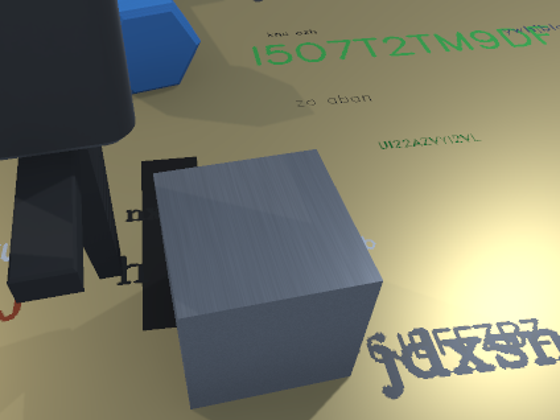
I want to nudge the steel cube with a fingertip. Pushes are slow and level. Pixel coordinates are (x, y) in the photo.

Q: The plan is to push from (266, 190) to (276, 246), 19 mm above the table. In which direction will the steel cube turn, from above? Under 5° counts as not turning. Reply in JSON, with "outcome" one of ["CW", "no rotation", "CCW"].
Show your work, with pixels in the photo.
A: In the photo, it goes mostly down.
The center of mass is at (254, 277). Projected to the push's height, it's at (253, 292).
The push's line passes right of the center of mass.
Pushing down, right of the center of mass, turns it clockwise.
Answer: {"outcome": "CW"}
